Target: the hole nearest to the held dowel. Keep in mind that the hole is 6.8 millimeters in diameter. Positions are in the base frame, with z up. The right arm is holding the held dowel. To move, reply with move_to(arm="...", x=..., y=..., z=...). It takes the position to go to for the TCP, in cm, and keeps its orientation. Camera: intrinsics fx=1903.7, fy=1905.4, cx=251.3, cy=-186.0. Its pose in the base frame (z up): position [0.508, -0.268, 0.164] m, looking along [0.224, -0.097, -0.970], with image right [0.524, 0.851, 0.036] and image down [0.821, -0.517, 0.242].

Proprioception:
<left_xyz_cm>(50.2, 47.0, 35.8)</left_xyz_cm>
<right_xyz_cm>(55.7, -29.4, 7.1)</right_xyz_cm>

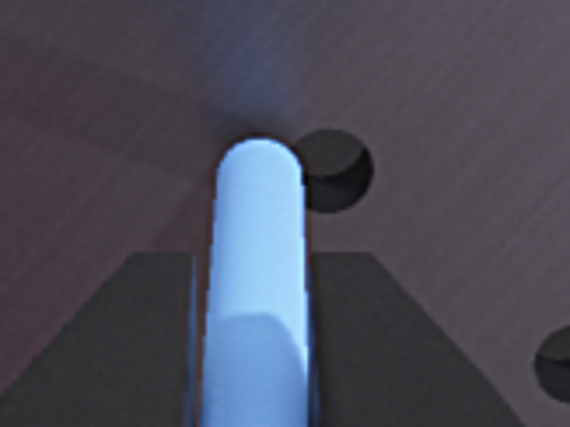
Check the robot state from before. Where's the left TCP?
(50.2, 47.0, 35.8)
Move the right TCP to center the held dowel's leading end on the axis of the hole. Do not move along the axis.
move_to(arm="right", x=56.0, y=-29.0, z=7.1)
